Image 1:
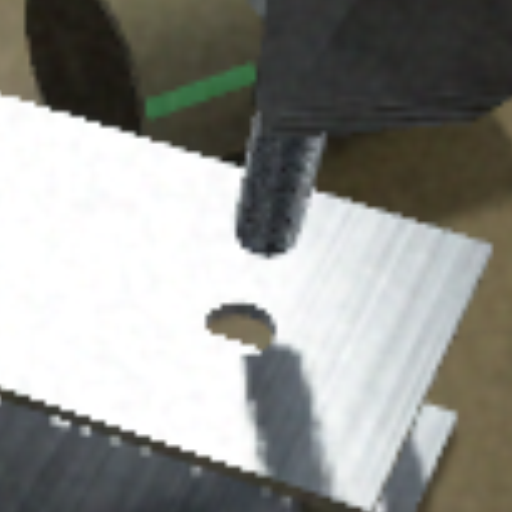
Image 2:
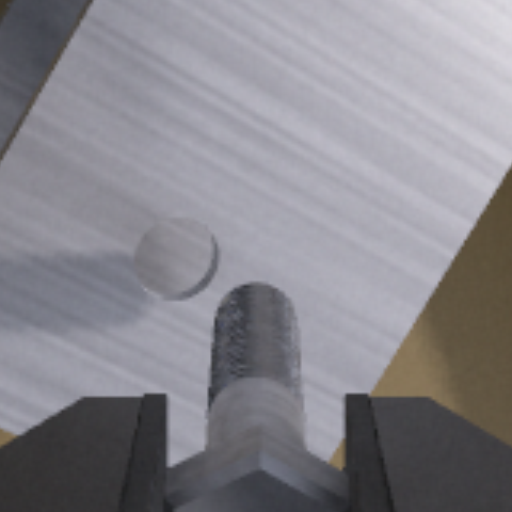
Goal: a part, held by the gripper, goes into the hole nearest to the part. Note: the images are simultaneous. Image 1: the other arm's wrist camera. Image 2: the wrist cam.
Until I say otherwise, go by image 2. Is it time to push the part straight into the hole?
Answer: No. Swing the part's back end 18 degrees right, pivoting on its tip. Move the part 3.6 mm left and 2.5 mm up in the image. Then push it straight in.
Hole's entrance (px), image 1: [239, 328]
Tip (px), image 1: [265, 229]
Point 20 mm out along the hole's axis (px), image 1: [257, 147]
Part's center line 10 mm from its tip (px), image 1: [281, 165]
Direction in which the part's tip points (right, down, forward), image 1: [-0.09, 0.40, 0.91]
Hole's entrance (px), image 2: [177, 259]
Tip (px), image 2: [256, 319]
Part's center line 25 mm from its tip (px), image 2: [256, 464]
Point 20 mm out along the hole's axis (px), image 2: [260, 351]
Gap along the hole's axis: 7.9 mm
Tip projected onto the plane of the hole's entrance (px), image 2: [223, 286]
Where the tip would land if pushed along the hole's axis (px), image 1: [258, 297]
